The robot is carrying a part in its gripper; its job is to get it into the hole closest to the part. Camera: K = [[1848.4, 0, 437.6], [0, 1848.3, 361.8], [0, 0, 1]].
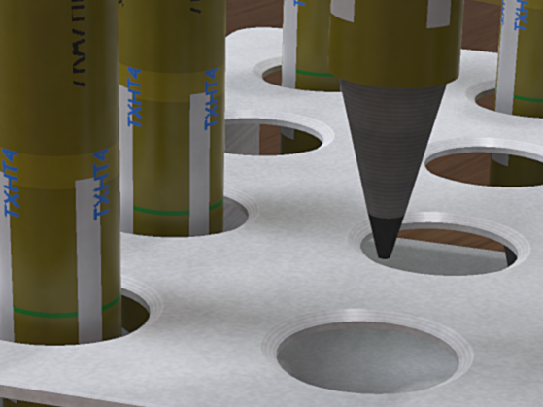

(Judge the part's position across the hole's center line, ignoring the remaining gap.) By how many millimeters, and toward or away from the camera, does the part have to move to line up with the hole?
1.1 mm toward the camera.

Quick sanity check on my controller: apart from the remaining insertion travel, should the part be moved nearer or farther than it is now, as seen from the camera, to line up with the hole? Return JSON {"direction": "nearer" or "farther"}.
{"direction": "nearer"}

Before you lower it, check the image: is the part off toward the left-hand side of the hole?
No

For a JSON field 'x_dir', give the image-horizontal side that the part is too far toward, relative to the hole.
right

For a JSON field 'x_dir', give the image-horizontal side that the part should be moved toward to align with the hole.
left
